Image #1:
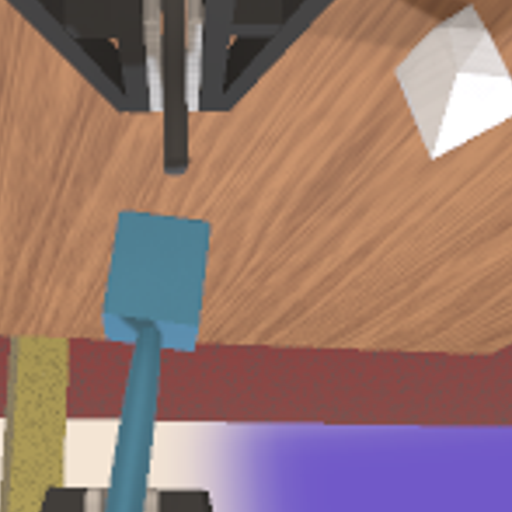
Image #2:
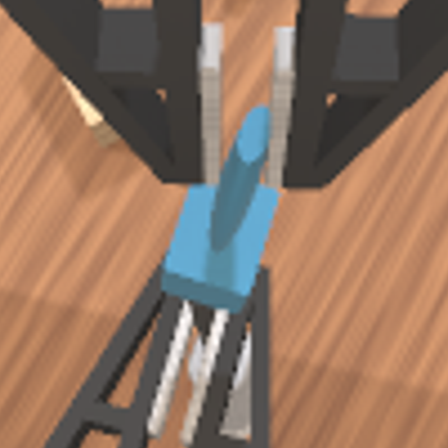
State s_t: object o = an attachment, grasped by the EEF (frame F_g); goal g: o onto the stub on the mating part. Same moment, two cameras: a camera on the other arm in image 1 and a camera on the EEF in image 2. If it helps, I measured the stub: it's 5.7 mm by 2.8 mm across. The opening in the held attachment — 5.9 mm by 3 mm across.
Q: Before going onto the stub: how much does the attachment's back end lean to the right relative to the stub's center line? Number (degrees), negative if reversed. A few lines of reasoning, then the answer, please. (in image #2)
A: Leading end at [214, 253]
30 mm back along its center line: [238, 183]
If it were straight, that would be at [195, 168]
The difference has a component of 37.2 px to the right
At about 9.69 px/mm, that's 37.2 / 9.69 = 3.8 mm
Its back end leans asin(3.8 / 30) = 7° that way, so its leading end points to the left
Answer: +7
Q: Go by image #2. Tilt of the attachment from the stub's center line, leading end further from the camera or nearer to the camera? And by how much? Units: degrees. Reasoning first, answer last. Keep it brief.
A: Leading end at [214, 253]
30 mm back along its center line: [238, 183]
If it were straight, that would be at [195, 168]
The difference has a component of 23.5 px nearer to the camera
At about 9.05 px/mm, that's 23.5 / 9.05 = 2.6 mm
Its back end leans asin(2.6 / 30) = 5° that way, so its leading end points further from the camera
Answer: further, 5 deg
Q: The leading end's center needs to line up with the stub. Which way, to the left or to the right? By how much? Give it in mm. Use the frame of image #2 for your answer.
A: left, 2.7 mm
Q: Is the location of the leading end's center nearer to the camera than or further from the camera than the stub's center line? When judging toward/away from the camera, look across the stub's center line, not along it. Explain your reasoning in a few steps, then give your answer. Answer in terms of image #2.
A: Image #2: leading end at [214, 253], stub at [201, 286]
Image #1: leading end at [164, 233], stub at [176, 166]
Let g be the gap along the axis, d the offset away from image #2's camera, and s the offset to the right in image #2
s ≈ 2.7 mm
In image #2 it looks 3.5 mm out along the axis: 0.27 g + 0.96 d - 0.03 s = 3.5
In image #1 it looks 7.9 mm out along the axis: 0.93 g + 0.33 d + 0.18 s = 7.9
Solving: g = 7.4 mm, d = 1.7 mm
Answer: further
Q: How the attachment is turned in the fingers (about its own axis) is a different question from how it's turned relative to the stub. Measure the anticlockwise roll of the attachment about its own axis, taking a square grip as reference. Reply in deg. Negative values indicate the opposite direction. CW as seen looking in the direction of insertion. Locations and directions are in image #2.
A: -15
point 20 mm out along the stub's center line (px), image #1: [180, 335]
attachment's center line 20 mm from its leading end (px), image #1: [139, 408]
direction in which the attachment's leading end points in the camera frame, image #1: [0.13, -0.87, 0.47]
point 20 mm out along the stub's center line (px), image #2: [188, 240]
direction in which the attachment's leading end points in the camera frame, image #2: [-0.10, 0.33, 0.94]
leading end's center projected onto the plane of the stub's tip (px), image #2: [217, 269]
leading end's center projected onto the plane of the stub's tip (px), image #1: [163, 175]
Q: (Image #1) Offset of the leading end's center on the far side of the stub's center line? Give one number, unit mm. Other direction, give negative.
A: +2.7
